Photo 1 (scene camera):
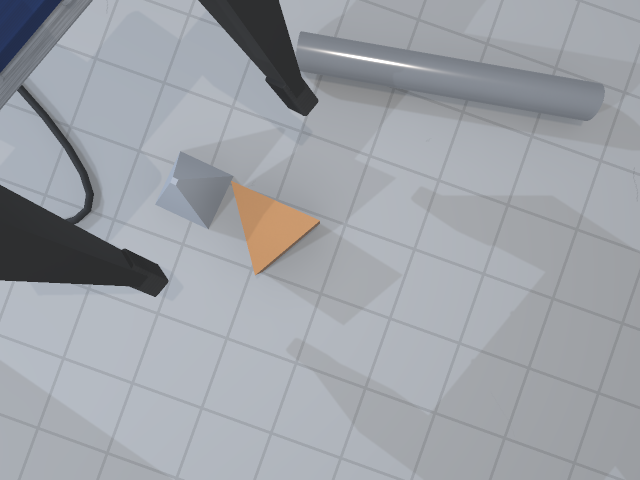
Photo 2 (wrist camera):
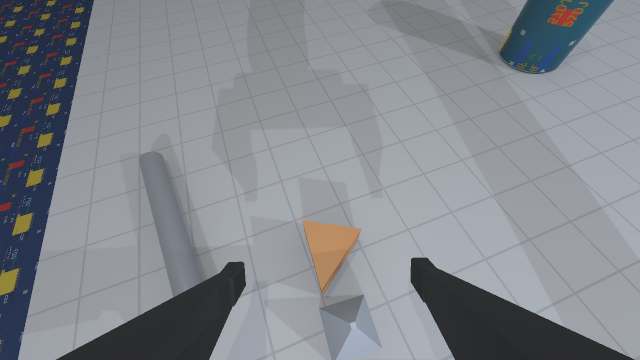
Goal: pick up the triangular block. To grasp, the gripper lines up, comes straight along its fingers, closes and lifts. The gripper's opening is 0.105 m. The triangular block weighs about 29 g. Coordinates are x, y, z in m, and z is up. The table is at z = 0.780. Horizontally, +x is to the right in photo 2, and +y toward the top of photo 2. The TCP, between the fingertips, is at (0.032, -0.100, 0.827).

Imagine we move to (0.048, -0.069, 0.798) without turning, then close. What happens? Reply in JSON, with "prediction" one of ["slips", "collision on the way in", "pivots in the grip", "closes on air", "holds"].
{"prediction": "holds"}

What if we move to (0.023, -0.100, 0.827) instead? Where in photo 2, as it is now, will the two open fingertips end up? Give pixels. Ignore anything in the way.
(231, 274) and (395, 270)

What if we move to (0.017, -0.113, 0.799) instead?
(231, 302) and (381, 299)

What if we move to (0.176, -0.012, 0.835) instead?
(442, 152) and (579, 148)

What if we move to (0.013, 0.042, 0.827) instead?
(249, 116) and (361, 112)

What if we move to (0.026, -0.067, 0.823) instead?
(245, 227) and (391, 223)

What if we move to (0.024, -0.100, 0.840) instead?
(225, 269) and (402, 265)

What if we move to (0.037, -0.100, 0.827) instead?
(253, 274) and (418, 270)
